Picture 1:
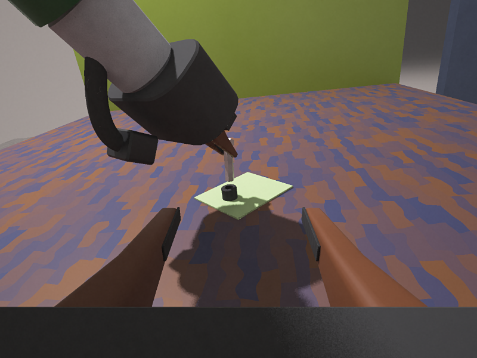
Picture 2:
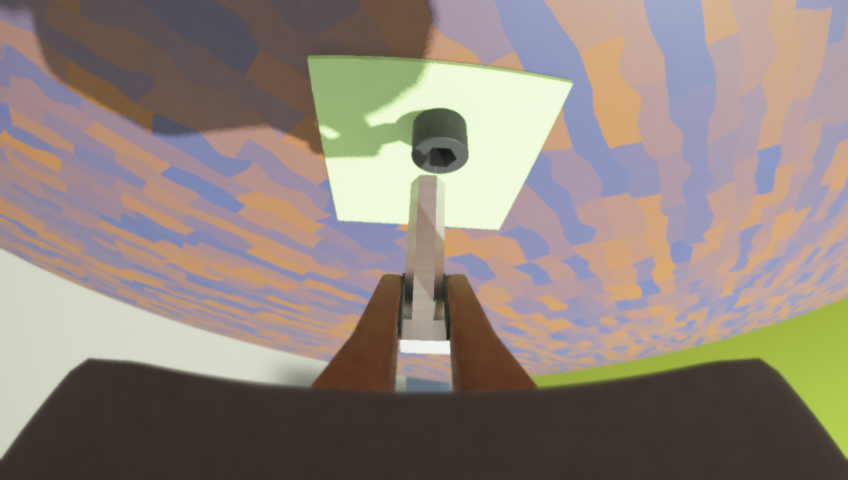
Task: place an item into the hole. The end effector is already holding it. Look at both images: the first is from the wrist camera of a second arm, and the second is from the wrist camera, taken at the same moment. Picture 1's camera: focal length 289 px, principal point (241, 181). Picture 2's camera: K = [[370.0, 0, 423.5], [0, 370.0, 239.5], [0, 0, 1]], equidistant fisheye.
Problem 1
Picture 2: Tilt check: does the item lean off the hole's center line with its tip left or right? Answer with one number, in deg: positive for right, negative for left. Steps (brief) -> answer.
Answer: Tip at (428, 181)
30 mm back along its center line: (424, 284)
If it were straight, that would be at (426, 280)
The difference has a component of 2.5 px left
At about 4.02 px/mm, that's 2.5 / 4.02 = 0.6 mm
Its tail end leans asin(0.6 / 30) = 1° that way, so its tip points right
=> +1
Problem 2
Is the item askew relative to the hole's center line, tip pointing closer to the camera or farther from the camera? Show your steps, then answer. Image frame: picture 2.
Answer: If it were straight, the item would be seen about 54° from end-on
It's seen about 58° from end-on
Its tail end leans 58 - 54 = 4° farther from the camera, so its tip points closer to the camera
=> closer
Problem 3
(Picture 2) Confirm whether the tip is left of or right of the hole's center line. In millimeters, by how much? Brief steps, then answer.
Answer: Tip at (428, 181), hole at (440, 157)
Gap along the axis ≈ 9.3 mm
Pushed straight in, it lands at (428, 156)
Its miss has a component of 11.7 px left
Scale that way ≈ 3.35 px/mm
Offset = 11.7 / 3.35 = 3.5 mm
=> 3.5 mm left
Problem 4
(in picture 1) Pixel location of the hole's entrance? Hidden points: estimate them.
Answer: (228, 187)
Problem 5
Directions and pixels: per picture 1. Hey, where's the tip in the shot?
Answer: (229, 180)
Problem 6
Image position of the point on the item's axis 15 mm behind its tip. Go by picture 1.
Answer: (229, 167)
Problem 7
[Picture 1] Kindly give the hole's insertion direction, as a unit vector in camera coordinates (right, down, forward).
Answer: [0.10, 0.91, 0.41]
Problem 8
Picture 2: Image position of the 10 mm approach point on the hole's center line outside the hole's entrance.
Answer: (440, 184)
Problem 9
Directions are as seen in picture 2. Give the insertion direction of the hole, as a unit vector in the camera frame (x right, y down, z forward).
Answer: [0.02, -0.89, 0.46]
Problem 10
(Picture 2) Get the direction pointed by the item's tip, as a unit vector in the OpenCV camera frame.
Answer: [0.04, -0.92, 0.38]
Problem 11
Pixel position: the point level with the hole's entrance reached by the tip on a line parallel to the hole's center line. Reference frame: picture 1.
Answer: (230, 188)
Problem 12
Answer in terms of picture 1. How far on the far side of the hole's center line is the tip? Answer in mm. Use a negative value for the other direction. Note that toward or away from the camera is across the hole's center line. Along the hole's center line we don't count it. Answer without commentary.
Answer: -2.7
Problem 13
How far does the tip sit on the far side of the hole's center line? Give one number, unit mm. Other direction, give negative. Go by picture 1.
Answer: -2.7
